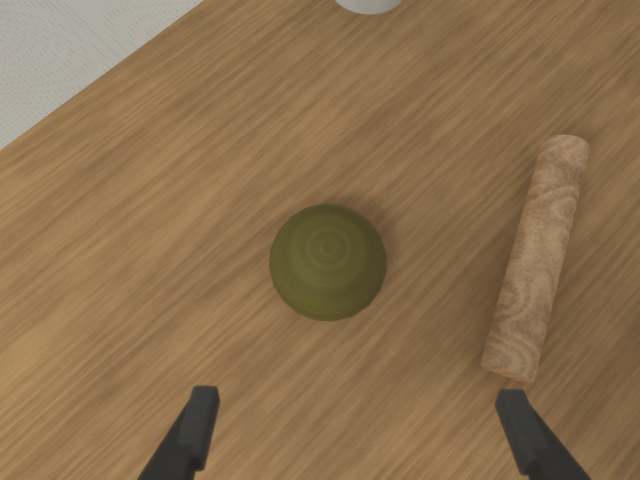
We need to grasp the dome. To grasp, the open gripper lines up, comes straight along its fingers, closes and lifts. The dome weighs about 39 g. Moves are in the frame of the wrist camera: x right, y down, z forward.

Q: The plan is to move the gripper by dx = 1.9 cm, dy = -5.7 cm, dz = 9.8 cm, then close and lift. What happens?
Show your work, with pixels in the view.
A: Open fingertips: (301, 211) and (453, 212)
Their height above the table: 2.0 cm
Way in: a finger hits the dome at (299, 233).
Answer: A finger hits the dome on the way in.
